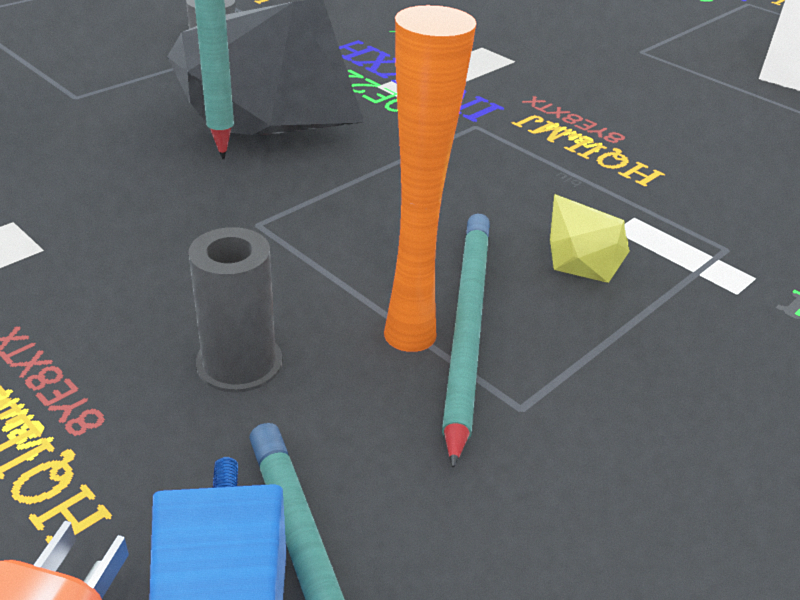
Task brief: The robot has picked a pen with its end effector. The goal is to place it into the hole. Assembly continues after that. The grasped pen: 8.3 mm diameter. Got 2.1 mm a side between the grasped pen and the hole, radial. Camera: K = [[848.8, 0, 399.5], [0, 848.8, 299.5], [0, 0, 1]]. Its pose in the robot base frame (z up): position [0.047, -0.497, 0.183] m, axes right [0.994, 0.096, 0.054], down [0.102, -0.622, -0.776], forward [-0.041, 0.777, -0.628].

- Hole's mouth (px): (229, 249)
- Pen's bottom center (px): (223, 159)
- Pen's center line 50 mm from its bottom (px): (209, 3)
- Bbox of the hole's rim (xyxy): [206, 237, 252, 263]
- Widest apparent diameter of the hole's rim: 46 px
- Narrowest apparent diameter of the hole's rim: 26 px
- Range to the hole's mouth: 24.1 cm
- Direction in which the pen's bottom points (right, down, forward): [-0.05, 0.78, 0.63]
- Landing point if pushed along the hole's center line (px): (223, 162)
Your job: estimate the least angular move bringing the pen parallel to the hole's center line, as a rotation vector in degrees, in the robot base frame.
[0, 0, 0]
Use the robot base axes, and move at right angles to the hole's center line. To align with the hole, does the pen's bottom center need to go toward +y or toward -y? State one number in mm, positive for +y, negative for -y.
-47
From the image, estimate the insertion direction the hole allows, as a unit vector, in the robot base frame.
[0.00, 0.00, -1.00]
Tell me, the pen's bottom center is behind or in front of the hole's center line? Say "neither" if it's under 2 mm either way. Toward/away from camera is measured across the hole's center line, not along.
Behind
